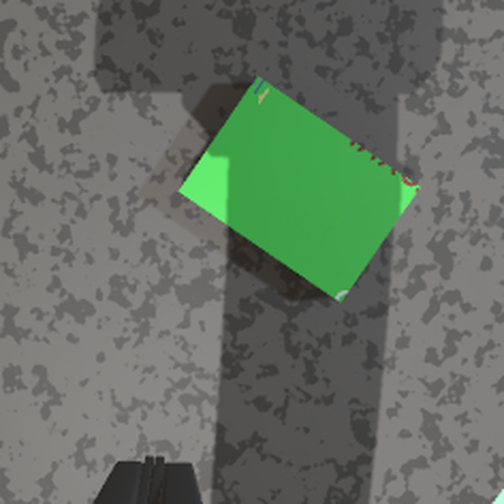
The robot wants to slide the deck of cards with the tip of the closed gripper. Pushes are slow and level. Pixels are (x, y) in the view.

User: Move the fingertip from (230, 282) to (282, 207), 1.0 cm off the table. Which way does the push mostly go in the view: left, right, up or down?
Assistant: up

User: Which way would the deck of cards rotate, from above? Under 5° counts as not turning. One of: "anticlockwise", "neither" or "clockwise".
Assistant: neither
